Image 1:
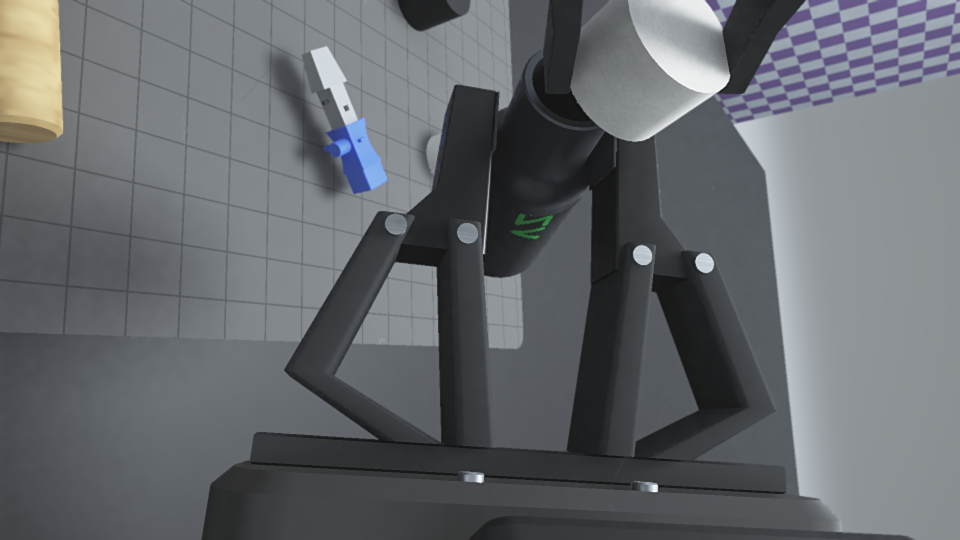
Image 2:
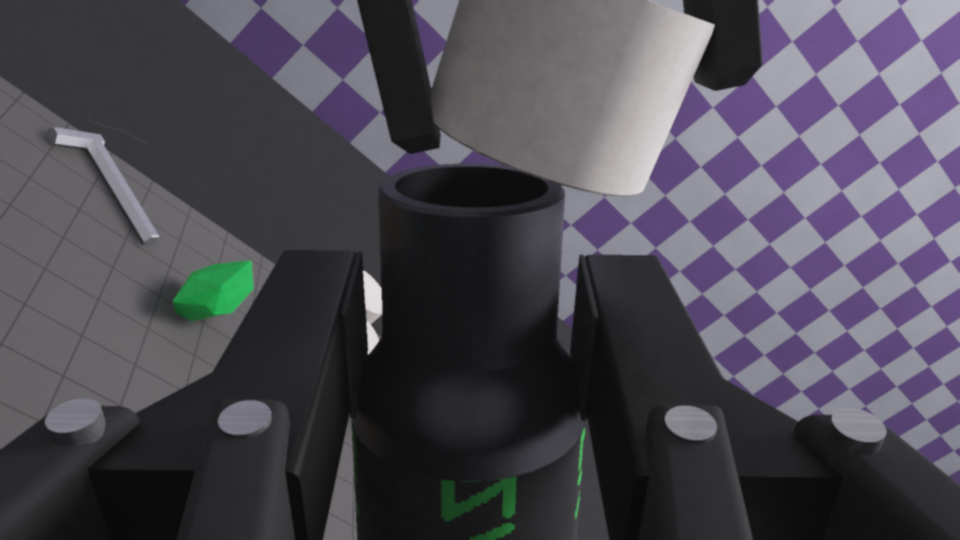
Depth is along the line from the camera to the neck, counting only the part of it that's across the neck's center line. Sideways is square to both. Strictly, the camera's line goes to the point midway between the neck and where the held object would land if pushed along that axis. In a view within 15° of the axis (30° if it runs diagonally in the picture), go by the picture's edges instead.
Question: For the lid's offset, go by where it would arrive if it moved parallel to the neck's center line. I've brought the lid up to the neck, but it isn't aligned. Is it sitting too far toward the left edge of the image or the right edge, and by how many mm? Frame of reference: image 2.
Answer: The right edge, 7.3 mm
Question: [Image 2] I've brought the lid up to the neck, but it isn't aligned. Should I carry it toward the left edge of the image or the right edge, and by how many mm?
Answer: The left edge, 7.3 mm
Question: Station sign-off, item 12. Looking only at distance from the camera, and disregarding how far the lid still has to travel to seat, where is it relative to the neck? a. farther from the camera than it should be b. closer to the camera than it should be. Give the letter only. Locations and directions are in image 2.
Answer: b
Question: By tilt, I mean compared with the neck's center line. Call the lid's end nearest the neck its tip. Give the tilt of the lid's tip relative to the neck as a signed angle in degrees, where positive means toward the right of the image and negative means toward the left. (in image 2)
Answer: -18°
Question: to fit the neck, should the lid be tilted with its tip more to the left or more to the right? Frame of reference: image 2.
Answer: right
